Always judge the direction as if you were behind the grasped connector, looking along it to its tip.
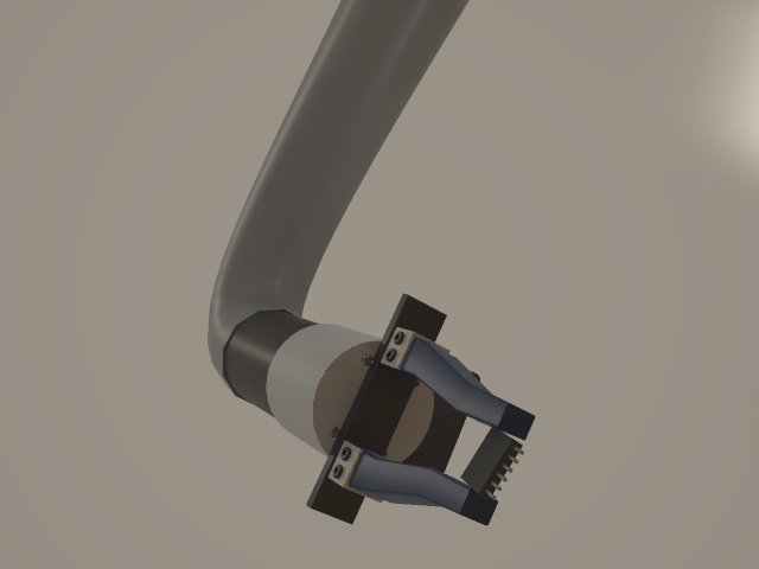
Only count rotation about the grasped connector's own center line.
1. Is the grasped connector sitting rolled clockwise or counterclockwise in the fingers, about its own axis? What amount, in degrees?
7° counterclockwise
